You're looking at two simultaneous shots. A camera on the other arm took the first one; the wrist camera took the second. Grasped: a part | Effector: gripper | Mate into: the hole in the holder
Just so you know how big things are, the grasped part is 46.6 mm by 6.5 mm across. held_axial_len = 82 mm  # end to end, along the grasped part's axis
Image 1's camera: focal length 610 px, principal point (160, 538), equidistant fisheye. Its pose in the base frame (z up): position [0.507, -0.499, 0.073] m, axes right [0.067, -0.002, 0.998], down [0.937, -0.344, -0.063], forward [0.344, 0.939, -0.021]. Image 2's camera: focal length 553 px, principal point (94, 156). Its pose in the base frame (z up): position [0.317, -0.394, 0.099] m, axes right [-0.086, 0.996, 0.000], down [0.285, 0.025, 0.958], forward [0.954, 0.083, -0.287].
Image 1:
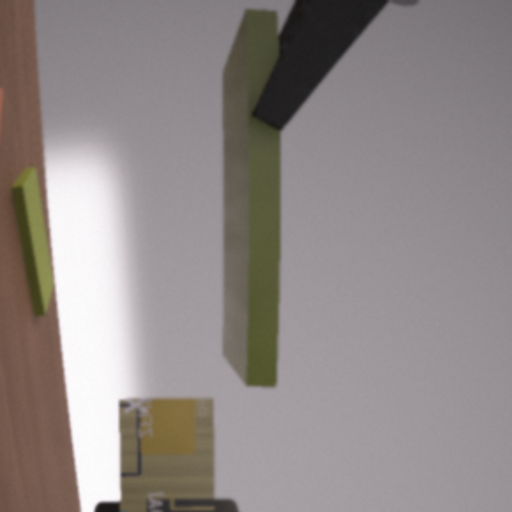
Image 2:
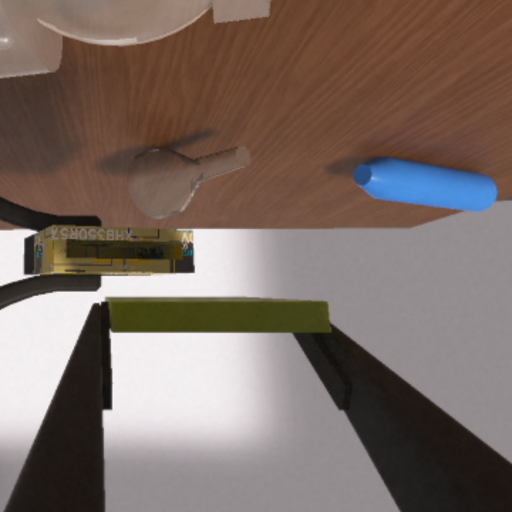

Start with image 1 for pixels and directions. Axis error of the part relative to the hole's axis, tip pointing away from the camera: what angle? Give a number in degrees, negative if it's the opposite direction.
+18
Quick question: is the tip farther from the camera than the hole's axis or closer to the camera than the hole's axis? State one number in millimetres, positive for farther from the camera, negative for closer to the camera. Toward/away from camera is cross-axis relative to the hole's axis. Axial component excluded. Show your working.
Image 1: tip at (245, 369), hole at (164, 410)
Image 2: tip at (169, 305), hole at (126, 249)
Let g be the gap along the axis, d the offset away from image 1's camera, and s the offset to the right in image 1
s ≈ 19.1 mm
In image 1 it looks 10.2 mm out along the axis: 1.0 g - 0.08 d + 0.01 s = 10.2
In image 2 it looks 11.7 mm out along the axis: 0.36 g + 0.9 d - 0.25 s = 11.7
Solving: g = 11.1 mm, d = 13.9 mm
Answer: +13.9
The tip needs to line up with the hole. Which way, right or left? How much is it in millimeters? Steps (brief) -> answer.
Tip at (245, 369), hole at (164, 410)
Gap along the axis ≈ 11.2 mm
Pushed straight in, it lands at (246, 414)
Its miss has a component of 82.0 px right
Scale that way ≈ 4.29 px/mm
Offset = 82.0 / 4.29 = 19.1 mm
Answer: 19.1 mm left
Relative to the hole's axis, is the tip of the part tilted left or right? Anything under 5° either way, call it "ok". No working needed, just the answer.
ok
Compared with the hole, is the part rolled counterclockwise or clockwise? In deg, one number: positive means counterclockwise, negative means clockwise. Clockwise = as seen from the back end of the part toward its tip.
0
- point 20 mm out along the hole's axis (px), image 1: (163, 323)
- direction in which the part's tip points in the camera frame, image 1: [0.01, 0.91, 0.42]
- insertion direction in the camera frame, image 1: [0.01, 0.99, 0.13]
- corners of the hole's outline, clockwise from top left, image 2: (66, 239), (182, 242), (182, 259), (66, 257)
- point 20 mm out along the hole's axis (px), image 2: (147, 246)
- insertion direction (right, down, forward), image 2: [-0.30, 0.22, 0.93]
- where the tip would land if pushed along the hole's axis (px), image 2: (157, 304)
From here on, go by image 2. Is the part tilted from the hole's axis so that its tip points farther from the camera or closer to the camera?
farther
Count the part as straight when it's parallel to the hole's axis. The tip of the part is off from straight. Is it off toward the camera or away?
away
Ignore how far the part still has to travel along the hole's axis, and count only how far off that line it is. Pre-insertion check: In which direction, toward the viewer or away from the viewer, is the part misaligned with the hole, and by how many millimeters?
Away from the viewer, 11.0 mm
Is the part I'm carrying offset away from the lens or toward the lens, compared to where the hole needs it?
It's offset away from the lens.
